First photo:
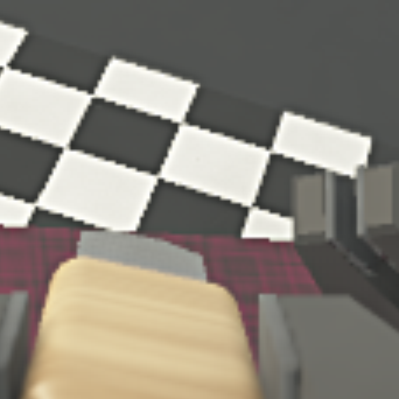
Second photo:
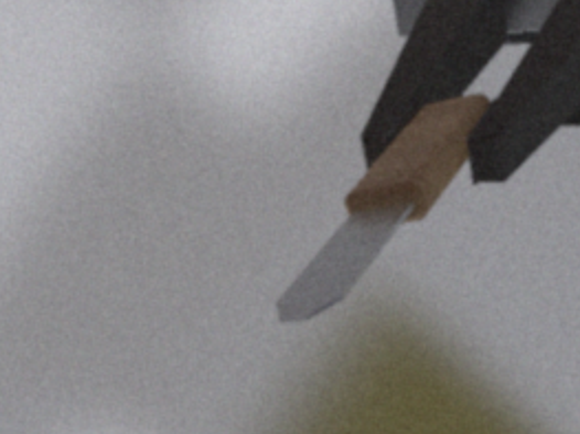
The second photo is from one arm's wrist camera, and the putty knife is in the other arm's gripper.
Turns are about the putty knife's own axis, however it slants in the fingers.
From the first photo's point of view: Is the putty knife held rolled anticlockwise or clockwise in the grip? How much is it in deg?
12° clockwise
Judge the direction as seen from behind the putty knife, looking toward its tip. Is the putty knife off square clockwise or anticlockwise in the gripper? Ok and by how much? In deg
12° clockwise
